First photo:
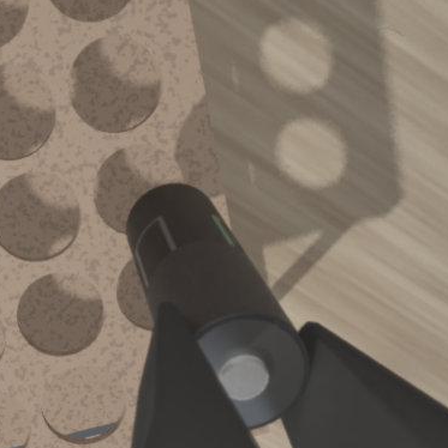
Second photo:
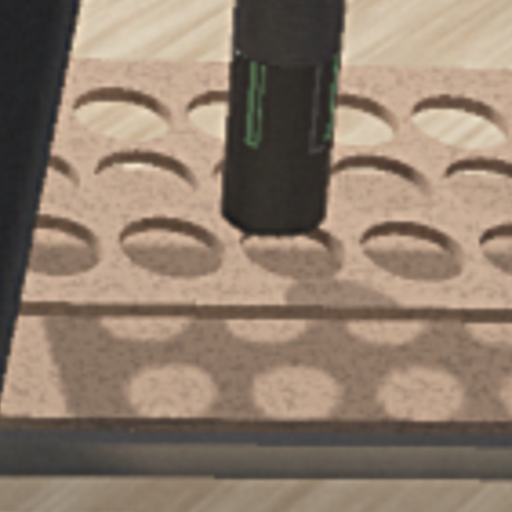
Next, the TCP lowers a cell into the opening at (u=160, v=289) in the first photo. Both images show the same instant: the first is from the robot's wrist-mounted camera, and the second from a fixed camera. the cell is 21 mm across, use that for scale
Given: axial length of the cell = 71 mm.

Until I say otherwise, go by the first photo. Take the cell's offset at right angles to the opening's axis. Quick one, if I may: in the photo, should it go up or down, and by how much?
Down, 18 mm
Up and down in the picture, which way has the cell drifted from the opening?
Up
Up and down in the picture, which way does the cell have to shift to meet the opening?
Down
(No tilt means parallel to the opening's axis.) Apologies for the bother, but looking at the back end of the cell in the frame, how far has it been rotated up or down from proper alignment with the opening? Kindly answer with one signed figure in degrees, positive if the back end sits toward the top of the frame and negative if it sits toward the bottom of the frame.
-8°
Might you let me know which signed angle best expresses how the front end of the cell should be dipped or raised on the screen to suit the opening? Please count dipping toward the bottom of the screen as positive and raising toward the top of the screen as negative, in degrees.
+8°
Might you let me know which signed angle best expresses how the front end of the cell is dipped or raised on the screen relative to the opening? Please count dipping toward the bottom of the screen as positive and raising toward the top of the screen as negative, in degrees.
-8°
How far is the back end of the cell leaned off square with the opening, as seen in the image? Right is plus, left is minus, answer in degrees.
-2°
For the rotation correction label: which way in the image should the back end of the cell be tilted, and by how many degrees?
Right, 2°
